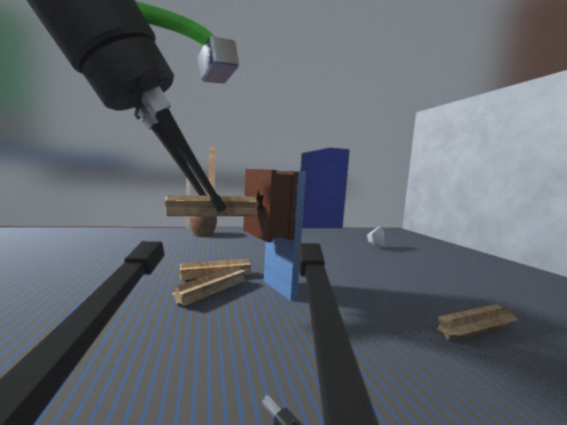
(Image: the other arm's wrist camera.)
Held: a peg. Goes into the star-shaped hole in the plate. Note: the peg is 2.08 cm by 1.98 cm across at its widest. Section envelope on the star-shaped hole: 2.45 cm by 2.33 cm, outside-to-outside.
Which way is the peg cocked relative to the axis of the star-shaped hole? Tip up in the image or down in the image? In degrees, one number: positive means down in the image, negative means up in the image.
1
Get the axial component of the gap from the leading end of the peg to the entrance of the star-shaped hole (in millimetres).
2.6 mm
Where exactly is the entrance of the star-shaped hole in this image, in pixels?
(259, 201)
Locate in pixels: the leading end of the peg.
(256, 206)
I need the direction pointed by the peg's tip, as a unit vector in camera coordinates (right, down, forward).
[0.96, 0.00, 0.29]
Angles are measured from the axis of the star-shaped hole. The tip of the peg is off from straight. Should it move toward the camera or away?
away
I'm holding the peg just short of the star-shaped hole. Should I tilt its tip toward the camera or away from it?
Away from the camera.
